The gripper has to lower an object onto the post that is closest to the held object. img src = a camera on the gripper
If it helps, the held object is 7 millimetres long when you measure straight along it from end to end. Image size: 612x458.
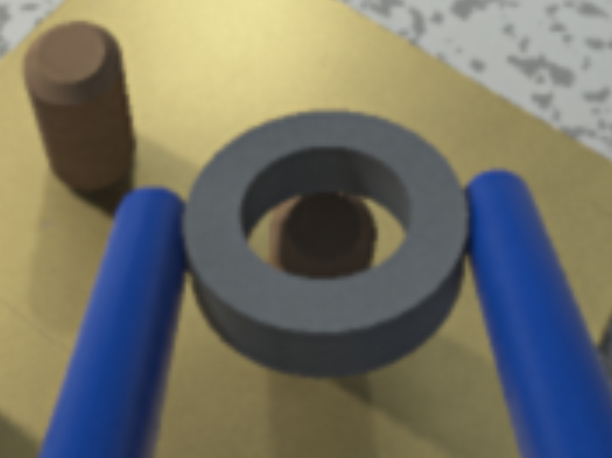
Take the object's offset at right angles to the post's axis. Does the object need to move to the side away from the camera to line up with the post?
Yes
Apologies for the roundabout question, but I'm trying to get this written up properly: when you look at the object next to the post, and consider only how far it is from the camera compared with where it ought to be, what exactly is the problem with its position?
It's too close to the camera
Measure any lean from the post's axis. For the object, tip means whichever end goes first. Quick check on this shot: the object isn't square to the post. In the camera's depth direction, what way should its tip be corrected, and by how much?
Away from the camera, 17°
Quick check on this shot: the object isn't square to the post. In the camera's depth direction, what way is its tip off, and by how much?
Toward the camera, 17°
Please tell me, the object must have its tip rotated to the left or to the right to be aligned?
To the left.
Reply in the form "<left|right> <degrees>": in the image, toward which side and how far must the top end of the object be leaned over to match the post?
right 6
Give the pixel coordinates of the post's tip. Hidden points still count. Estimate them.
x=324, y=224
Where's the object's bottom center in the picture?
x=327, y=255
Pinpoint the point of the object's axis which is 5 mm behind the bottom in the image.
x=326, y=222
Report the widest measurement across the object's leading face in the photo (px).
274
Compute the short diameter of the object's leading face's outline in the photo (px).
224
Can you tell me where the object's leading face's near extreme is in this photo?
x=308, y=379
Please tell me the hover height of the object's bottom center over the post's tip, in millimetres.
7.6
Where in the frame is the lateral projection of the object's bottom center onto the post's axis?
x=327, y=194
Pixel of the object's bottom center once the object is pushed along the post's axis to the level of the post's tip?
x=323, y=284
